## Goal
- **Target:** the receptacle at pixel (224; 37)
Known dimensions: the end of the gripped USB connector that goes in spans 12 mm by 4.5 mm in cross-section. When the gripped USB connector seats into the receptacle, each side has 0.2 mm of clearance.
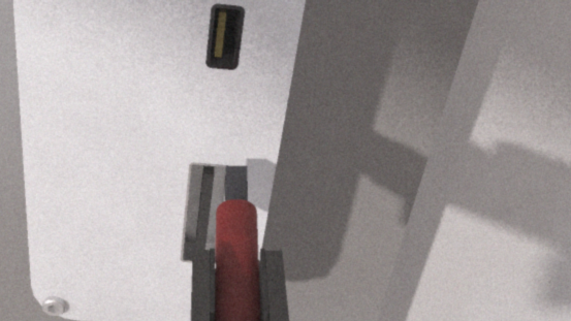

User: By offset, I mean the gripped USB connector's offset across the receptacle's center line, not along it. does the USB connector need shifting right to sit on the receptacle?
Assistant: no

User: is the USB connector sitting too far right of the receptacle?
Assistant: yes

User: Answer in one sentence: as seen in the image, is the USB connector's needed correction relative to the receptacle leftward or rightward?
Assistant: Its needed correction is leftward.

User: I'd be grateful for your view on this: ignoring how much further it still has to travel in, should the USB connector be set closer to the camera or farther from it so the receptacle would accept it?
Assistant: closer

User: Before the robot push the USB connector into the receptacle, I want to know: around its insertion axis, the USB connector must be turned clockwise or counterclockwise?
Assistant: Clockwise

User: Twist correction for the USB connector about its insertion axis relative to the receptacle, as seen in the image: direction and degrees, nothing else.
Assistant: clockwise 5°

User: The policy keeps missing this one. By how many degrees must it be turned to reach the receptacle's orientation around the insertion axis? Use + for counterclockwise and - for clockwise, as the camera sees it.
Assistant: -5°
